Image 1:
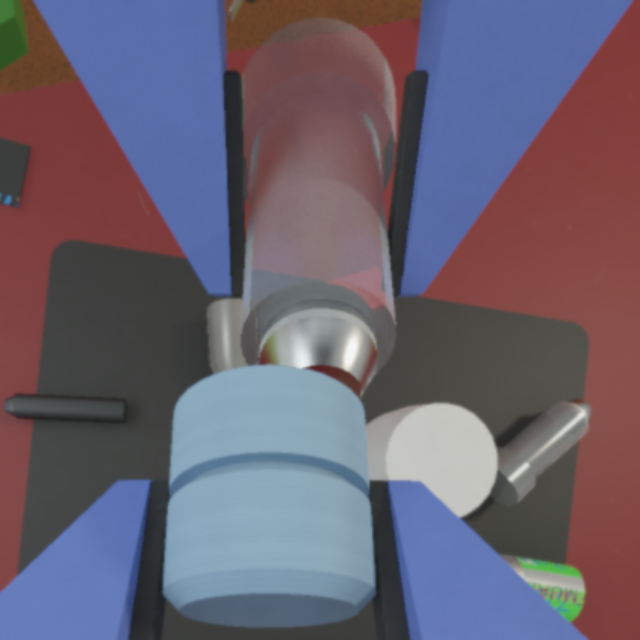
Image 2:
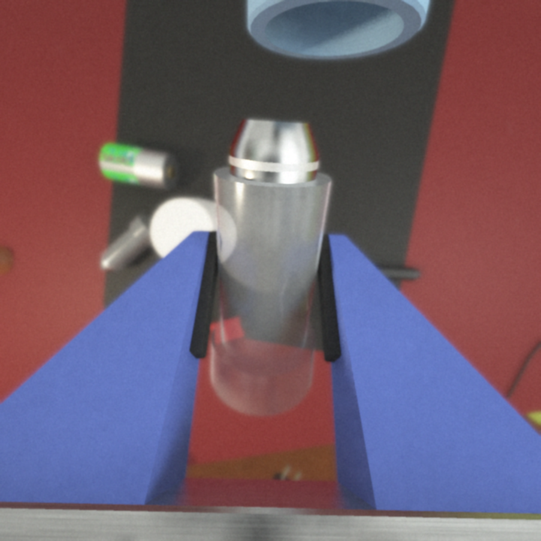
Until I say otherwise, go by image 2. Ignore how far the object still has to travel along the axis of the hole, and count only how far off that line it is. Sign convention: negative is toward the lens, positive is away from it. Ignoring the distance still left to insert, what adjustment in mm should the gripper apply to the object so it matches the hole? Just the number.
-8.6

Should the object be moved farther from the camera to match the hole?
No

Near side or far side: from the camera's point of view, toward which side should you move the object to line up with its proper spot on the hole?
Near side

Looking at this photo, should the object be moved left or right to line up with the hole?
It should be moved right.

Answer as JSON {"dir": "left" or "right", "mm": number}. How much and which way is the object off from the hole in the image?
{"dir": "left", "mm": 7.8}

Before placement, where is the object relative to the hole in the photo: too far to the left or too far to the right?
It's too far to the left.

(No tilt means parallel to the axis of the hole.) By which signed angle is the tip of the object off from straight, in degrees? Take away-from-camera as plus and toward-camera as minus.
-5°

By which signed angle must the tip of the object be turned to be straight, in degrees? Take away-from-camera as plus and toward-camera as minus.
+5°

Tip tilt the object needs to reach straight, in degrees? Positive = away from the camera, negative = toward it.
+5°

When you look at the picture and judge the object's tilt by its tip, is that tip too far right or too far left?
The tip is too far right.

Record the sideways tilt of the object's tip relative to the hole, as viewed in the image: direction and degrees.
Right, 2°
